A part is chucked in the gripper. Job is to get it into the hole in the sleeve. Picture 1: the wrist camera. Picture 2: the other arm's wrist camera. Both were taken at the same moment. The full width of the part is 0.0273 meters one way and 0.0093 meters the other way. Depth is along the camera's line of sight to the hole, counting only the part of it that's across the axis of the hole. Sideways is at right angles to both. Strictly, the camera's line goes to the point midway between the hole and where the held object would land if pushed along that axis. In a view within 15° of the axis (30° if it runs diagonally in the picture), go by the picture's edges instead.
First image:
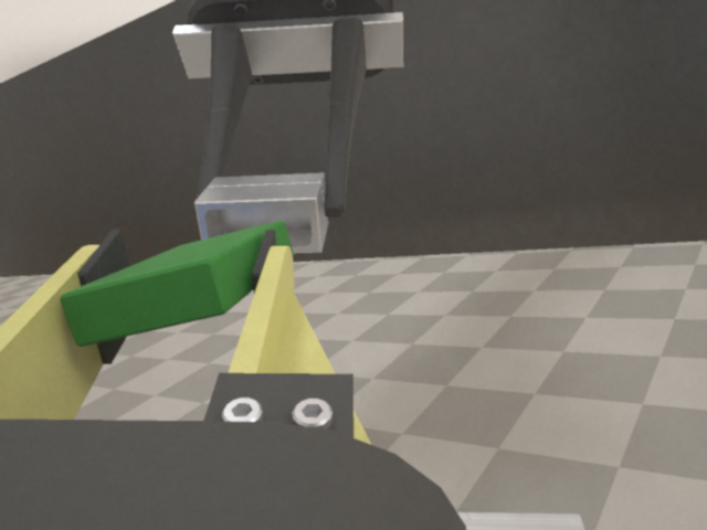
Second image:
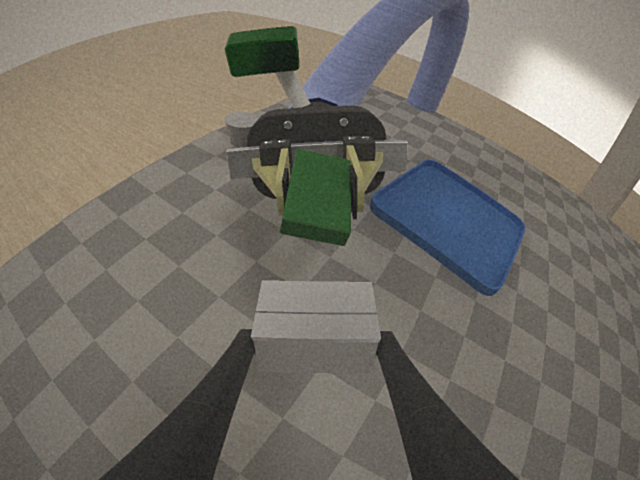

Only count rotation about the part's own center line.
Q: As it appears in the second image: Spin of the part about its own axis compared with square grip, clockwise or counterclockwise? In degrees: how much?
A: 15 degrees clockwise
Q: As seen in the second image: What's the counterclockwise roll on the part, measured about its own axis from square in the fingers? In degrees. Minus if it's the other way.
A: -15
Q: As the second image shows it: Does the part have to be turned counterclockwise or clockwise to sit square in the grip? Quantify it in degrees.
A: 15 degrees counterclockwise
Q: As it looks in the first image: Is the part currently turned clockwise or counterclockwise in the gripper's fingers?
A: Counterclockwise
